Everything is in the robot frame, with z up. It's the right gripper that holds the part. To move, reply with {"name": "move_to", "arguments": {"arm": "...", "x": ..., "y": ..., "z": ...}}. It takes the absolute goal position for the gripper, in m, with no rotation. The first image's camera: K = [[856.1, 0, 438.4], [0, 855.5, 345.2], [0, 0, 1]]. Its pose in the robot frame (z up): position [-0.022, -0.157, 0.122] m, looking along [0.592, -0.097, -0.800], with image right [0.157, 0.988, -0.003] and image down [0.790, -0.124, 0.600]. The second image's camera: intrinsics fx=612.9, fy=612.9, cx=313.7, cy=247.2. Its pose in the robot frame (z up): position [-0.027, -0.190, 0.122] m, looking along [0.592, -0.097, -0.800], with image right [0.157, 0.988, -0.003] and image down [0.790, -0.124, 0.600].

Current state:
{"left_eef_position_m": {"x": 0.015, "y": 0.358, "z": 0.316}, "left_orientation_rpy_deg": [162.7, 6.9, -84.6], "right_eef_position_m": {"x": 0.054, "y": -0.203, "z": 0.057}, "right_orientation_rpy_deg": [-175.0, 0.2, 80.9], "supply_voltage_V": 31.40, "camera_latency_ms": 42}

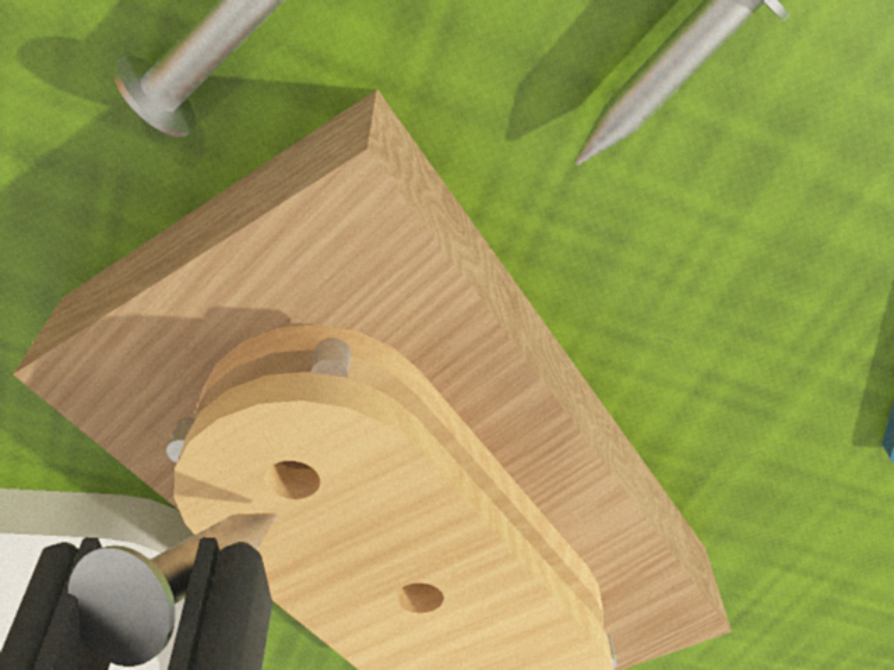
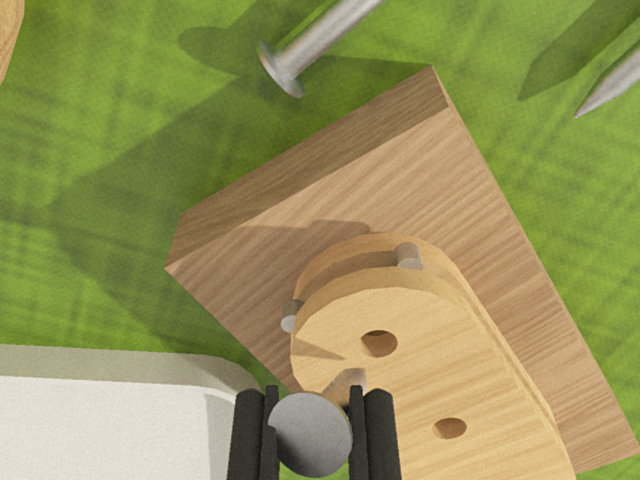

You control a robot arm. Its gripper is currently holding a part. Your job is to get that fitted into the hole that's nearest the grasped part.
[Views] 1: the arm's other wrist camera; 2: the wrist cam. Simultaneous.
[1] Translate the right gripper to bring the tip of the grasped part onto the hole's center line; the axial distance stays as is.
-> {"name": "move_to", "arguments": {"arm": "right", "x": 0.050, "y": -0.200, "z": 0.057}}
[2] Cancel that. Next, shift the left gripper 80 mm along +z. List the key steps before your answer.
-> Now at {"x": 0.015, "y": 0.358, "z": 0.316}
Move by {"x": 0.000, "y": 0.000, "z": 0.080}
x: 0.015 + 0.000 = 0.015
y: 0.358 + 0.000 = 0.358
z: 0.316 + 0.080 = 0.396
Final answer: {"name": "move_to", "arguments": {"arm": "left", "x": 0.015, "y": 0.358, "z": 0.396}}
